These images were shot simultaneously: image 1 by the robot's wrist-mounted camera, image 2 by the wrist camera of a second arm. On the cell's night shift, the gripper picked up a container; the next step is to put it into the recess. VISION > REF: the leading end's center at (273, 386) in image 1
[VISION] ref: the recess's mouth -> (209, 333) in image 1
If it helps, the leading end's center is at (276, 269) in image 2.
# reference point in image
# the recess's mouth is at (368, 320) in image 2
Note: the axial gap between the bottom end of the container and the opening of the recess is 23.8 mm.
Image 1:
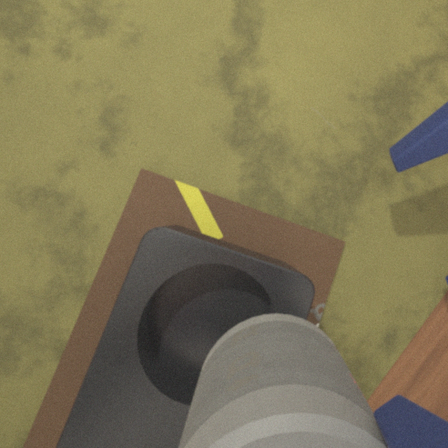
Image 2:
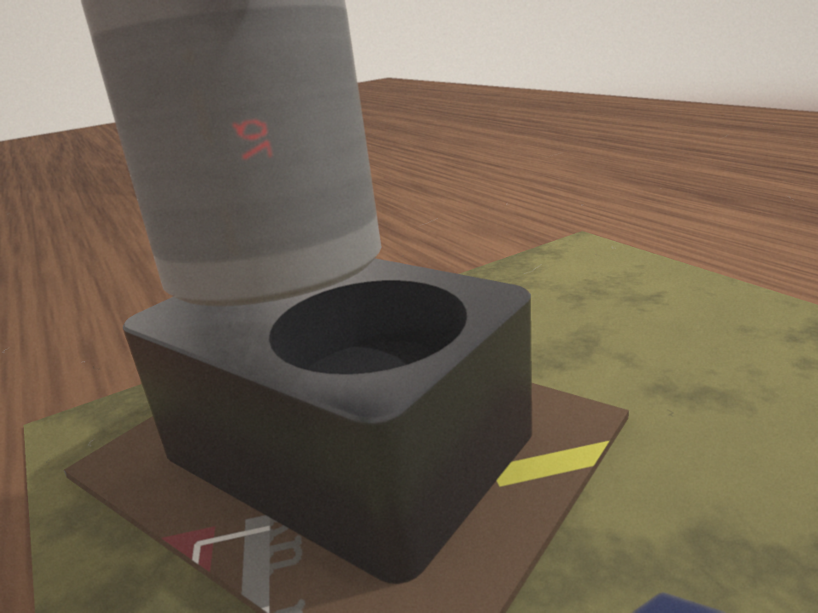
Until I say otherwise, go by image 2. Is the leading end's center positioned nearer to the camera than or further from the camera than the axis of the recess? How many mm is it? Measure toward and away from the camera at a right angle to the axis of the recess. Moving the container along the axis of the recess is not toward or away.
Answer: nearer, 13.7 mm

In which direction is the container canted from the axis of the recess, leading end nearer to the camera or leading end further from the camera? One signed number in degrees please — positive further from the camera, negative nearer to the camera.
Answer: -5

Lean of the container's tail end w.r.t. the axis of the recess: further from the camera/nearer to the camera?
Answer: further
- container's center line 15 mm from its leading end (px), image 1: (276, 411)
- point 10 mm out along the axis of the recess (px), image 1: (208, 341)
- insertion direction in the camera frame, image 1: [-0.18, 0.11, 0.98]
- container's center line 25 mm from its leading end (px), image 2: (252, 156)
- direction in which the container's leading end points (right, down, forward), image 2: [0.12, 0.93, 0.36]
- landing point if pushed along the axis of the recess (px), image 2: (295, 359)
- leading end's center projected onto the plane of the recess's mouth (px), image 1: (265, 360)

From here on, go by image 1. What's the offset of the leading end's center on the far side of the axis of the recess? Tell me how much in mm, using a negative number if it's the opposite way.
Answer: +14.2
